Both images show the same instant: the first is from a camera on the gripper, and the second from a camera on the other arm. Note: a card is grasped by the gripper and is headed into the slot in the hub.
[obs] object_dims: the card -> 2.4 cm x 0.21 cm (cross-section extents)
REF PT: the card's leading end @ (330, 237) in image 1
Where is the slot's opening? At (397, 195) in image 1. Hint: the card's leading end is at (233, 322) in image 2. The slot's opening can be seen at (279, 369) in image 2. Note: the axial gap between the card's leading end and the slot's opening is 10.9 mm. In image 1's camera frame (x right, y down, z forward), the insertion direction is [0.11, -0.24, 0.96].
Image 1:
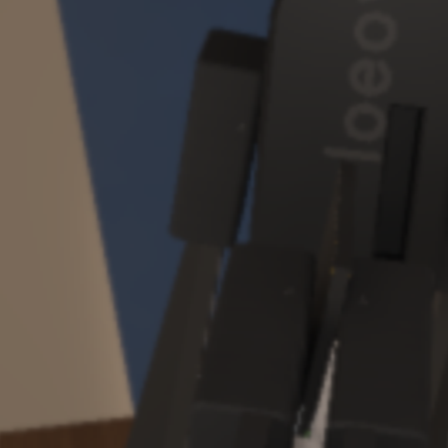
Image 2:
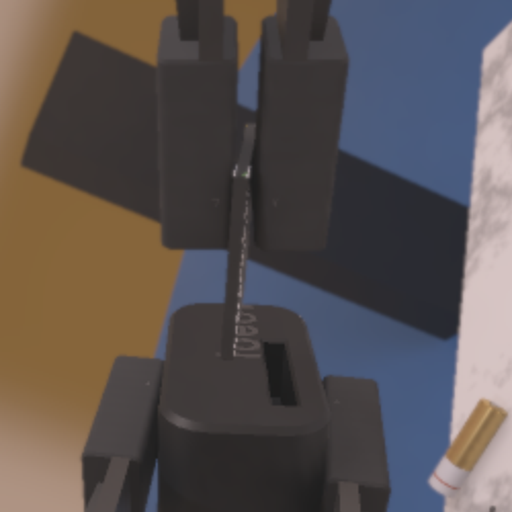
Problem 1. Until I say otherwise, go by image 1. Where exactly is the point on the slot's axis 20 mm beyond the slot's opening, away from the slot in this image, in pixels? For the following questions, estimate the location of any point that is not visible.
(400, 236)
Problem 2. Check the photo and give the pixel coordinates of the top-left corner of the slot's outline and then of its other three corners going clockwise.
(393, 107), (423, 110), (401, 281), (372, 277)
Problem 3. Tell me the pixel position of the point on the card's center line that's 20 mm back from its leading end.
(325, 307)
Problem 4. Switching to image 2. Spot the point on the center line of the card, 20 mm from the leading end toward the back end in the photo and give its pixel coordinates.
(241, 218)
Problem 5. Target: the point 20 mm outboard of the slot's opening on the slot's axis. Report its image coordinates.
(287, 267)
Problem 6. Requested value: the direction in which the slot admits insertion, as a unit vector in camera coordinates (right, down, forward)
[-0.02, 0.92, 0.38]
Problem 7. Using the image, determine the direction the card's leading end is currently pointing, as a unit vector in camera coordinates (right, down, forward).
[-0.02, 0.86, 0.51]
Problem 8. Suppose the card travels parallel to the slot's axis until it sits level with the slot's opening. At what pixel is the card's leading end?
(230, 378)
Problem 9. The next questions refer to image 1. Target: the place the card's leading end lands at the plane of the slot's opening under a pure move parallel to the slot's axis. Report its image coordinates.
(332, 215)
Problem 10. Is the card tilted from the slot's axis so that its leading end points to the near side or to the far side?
near side
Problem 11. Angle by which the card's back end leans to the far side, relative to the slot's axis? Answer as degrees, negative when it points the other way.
9
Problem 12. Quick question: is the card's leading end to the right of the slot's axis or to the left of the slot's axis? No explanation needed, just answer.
left
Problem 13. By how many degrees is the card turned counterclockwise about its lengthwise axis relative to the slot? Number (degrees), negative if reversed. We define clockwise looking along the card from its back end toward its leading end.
-6
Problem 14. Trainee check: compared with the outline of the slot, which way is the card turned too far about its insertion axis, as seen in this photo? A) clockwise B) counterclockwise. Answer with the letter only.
A
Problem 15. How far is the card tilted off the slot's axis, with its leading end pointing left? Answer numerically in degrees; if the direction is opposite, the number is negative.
0
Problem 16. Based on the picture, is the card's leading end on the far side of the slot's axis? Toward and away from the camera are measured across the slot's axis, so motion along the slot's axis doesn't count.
yes
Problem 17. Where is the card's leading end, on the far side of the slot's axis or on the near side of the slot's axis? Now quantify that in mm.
far side, 3.3 mm
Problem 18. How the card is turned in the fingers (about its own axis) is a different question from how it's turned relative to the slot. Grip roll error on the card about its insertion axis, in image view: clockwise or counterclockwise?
clockwise
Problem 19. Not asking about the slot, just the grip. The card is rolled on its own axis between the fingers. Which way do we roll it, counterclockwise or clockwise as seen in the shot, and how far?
Counterclockwise, 6°
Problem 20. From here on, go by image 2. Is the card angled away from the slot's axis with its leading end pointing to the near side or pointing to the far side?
far side
